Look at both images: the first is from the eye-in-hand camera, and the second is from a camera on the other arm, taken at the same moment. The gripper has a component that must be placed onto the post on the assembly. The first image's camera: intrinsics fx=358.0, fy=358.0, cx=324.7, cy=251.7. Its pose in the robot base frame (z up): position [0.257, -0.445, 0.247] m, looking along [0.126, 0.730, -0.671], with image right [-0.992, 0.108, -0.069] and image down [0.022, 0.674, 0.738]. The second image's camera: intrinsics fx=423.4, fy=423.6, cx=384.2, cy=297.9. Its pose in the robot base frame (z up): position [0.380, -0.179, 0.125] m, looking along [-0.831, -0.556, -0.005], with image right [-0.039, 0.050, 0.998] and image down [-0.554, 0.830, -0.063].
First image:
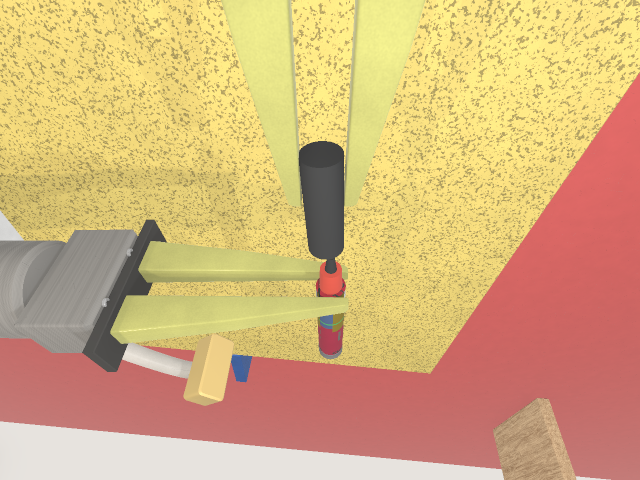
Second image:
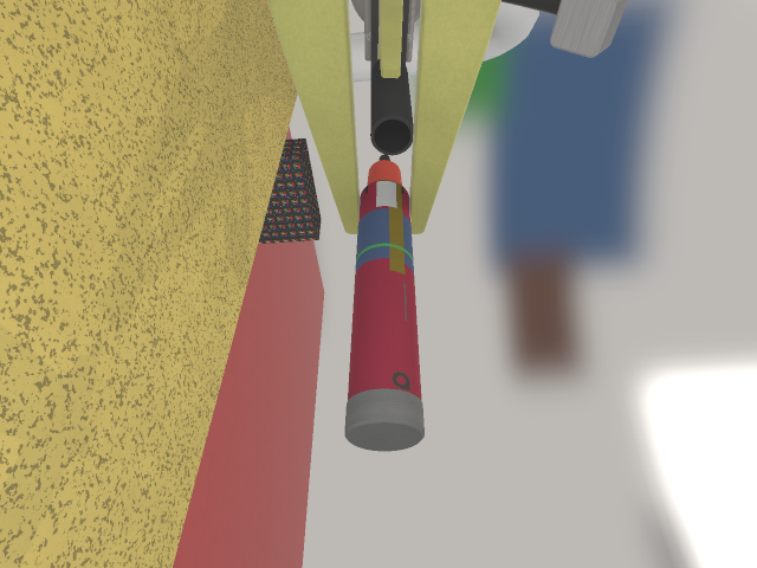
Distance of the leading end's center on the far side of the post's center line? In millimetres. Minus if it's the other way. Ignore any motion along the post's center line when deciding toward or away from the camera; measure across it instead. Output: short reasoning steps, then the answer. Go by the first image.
The first image: leading end at (326, 246), post at (330, 257)
The second image: leading end at (392, 136), post at (384, 158)
Let g be the gap along the axis, d the offset away from the first image's camera, and s the offset to the right in the first image
s ≈ -2.3 mm
In the first image it looks 5.2 mm out along the axis: 0.63 g + 0.78 d + 0.01 s = 5.2
In the second image it looks 3.0 mm across the axis (right is positive): -1.0 d - 0.02 s = 3.0
Solving: g = 11.9 mm, d = -3.0 mm
=> -3.0
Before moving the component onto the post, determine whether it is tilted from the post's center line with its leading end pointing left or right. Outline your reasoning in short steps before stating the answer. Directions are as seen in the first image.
Leading end at (326, 246)
50 mm back along its center line: (321, 156)
If it were straight, that would be at (325, 157)
The difference has a component of 4.0 px left
At about 2.71 px/mm, that's 4.0 / 2.71 = 1.5 mm
Its rear end leans asin(1.5 / 50) = 2° that way, so its leading end points right
=> right
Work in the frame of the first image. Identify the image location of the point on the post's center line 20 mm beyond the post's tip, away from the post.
(330, 230)
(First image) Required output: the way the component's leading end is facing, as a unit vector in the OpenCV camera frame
[0.04, 0.65, 0.76]
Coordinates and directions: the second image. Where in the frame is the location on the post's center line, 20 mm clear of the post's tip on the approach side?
(384, 131)
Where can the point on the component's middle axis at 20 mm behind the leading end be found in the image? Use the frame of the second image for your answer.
(391, 110)
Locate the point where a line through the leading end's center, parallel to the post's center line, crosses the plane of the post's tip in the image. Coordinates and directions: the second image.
(392, 153)
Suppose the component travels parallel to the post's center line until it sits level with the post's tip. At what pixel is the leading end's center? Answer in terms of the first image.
(326, 261)
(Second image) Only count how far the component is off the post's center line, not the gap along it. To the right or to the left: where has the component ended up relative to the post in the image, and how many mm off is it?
To the right, 3.0 mm
